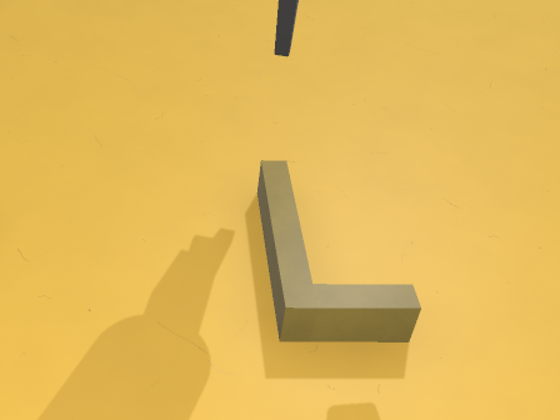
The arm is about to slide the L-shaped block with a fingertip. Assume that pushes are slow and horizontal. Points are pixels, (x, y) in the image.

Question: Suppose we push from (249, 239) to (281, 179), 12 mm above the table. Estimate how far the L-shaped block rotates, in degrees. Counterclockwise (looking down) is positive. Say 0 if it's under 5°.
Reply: -11
